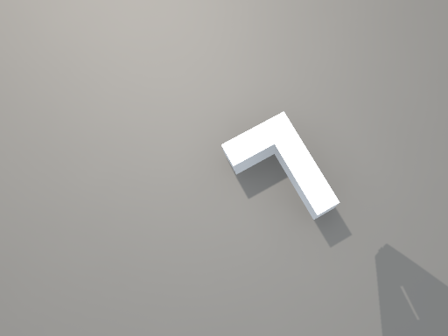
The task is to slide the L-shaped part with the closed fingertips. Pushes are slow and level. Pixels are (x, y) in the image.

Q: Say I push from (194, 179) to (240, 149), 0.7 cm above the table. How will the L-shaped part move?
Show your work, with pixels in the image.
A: In the image, it goes mostly right.
The center of mass is at (283, 161).
The push's line passes above the center of mass.
Pushing right, above the center of mass, turns it clockwise.
Answer: It slides, and turns clockwise by about 15° (seen from above).
